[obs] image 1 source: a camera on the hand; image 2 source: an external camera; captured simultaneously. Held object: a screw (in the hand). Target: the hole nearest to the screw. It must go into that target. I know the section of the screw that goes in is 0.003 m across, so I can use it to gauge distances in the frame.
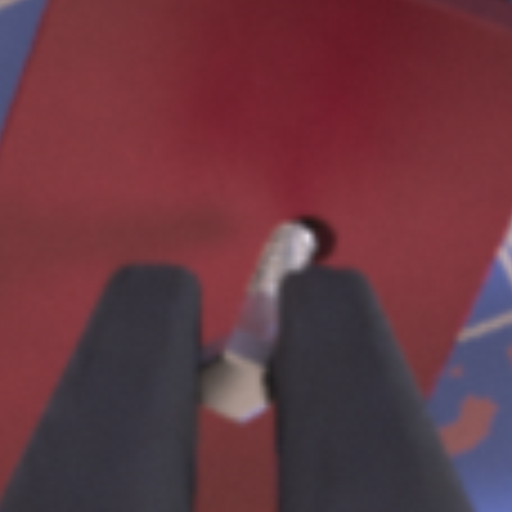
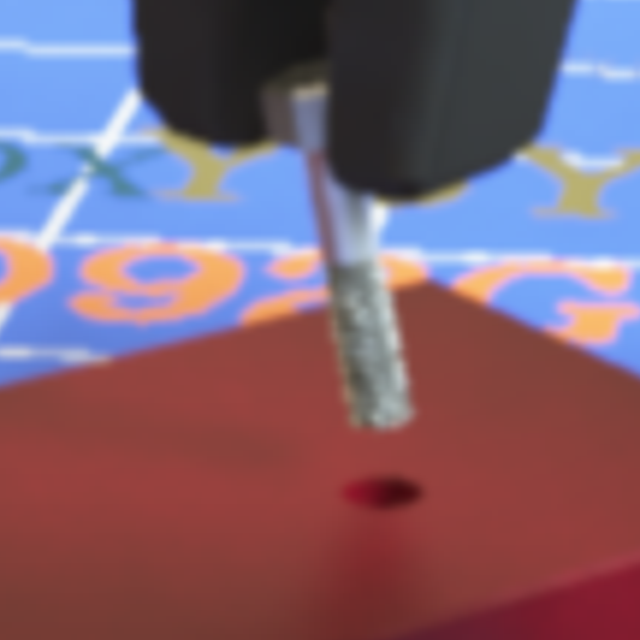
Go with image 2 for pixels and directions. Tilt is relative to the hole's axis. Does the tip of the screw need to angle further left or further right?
Further left
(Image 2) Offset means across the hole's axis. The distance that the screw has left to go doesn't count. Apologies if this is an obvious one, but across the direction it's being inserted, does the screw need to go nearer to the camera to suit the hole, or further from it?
nearer
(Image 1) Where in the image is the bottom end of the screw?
x=291, y=241
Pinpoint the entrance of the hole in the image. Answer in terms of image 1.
x=309, y=240
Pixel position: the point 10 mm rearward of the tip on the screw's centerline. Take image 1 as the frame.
x=258, y=323
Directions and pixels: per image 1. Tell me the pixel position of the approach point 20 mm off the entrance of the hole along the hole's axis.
x=290, y=392
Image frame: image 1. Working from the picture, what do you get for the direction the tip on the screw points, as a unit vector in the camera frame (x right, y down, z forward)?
[0.23, -0.47, 0.85]
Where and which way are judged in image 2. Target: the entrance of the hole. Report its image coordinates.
x=382, y=492
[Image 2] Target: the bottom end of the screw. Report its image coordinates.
x=381, y=419
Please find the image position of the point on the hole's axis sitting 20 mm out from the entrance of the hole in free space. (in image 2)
x=383, y=88
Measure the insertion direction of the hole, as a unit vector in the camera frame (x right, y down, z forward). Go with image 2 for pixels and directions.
[-0.01, 0.96, 0.30]
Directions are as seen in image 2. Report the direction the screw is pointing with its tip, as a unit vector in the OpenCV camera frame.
[0.17, 0.95, 0.27]
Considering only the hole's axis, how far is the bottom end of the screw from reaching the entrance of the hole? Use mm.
3 mm
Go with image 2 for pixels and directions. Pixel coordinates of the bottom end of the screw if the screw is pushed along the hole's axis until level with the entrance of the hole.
x=381, y=478
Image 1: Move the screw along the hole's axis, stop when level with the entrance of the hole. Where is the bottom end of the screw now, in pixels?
x=294, y=221
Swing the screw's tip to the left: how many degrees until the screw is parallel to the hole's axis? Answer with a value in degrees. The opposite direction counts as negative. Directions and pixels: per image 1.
8
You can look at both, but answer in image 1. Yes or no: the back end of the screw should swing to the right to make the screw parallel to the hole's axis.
Yes
